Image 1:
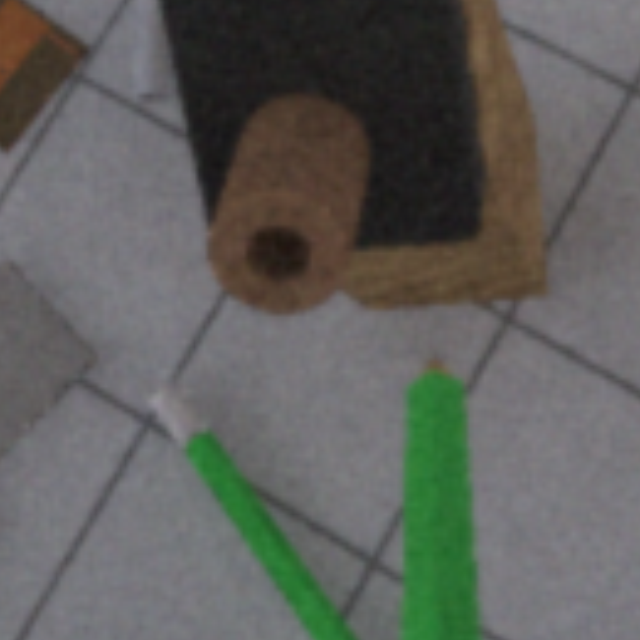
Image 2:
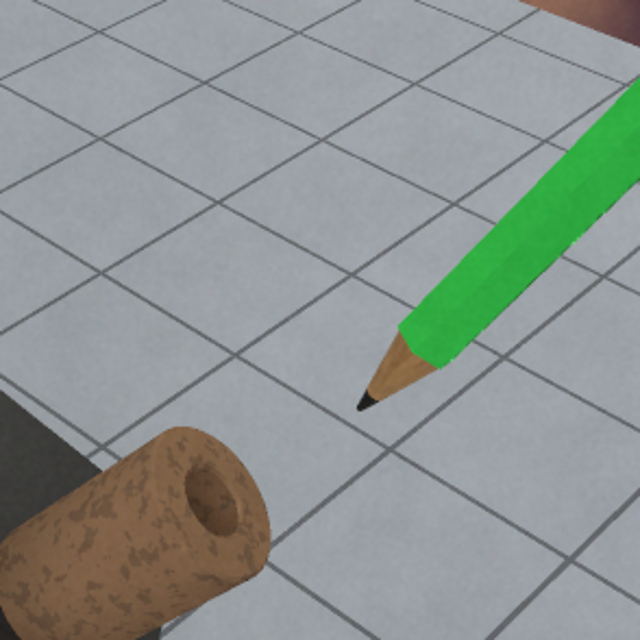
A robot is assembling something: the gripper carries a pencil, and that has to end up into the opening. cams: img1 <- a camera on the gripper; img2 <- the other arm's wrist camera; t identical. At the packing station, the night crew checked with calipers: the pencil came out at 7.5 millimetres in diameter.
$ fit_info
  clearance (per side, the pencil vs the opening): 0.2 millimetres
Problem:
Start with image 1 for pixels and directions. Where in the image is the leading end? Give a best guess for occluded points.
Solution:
[435, 359]
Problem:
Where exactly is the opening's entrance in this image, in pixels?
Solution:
[277, 255]
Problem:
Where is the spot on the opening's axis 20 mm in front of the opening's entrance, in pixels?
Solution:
[251, 351]
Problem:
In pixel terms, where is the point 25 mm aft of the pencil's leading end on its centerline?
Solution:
[437, 455]
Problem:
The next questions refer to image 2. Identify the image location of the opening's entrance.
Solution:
[214, 500]
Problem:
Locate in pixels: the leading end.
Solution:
[358, 409]
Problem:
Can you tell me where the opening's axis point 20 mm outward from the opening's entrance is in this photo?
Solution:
[363, 413]
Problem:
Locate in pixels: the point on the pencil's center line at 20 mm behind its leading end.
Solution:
[481, 287]
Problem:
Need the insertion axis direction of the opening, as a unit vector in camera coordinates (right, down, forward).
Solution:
[-0.64, 0.42, 0.65]
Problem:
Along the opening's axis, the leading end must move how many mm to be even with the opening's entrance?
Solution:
8.3 mm
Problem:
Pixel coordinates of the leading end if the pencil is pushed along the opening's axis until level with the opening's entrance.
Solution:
[303, 441]
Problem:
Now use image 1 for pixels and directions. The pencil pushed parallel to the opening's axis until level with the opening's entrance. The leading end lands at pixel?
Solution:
[439, 319]
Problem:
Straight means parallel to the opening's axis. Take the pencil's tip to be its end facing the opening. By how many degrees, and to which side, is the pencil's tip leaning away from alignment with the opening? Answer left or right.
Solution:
1.8 degrees, left
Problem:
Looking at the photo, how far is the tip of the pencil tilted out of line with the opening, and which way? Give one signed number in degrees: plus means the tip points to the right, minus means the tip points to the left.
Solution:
-1.8°
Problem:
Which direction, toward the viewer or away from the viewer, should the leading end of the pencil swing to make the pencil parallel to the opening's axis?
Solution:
toward
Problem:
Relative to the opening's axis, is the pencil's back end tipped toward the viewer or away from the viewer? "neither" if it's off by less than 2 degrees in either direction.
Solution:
toward
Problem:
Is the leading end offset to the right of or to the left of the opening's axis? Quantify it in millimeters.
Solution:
21.3 mm right
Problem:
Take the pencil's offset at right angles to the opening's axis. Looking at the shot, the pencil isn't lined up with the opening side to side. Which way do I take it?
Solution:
Left
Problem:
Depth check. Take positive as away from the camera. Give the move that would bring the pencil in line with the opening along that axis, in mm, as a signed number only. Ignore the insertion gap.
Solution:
-5.1
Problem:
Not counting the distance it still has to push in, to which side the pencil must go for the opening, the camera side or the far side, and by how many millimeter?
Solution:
To the camera side, 5.1 mm.
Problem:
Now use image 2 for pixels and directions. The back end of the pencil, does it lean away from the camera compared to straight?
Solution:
No
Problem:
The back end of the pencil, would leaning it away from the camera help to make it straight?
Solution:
Yes
